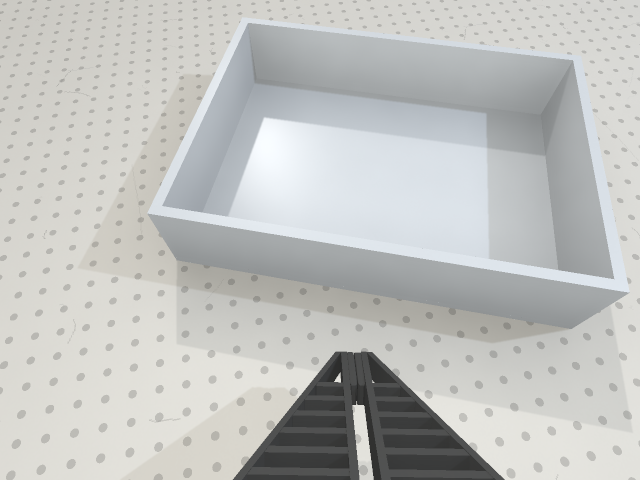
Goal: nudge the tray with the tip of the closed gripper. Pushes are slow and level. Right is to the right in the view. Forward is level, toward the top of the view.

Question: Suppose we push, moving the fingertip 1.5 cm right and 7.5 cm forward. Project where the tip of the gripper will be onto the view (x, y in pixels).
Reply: (383, 173)

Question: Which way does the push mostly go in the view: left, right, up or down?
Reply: up

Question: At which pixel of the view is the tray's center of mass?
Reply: (384, 163)

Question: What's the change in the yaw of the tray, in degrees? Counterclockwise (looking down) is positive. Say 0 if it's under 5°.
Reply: 0

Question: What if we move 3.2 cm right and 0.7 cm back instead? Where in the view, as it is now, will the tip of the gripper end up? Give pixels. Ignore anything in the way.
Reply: (459, 385)

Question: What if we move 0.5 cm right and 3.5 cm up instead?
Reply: (384, 324)

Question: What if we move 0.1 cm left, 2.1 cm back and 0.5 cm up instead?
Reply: (352, 434)

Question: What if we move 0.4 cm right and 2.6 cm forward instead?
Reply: (361, 285)

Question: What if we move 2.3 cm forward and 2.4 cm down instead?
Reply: (346, 318)
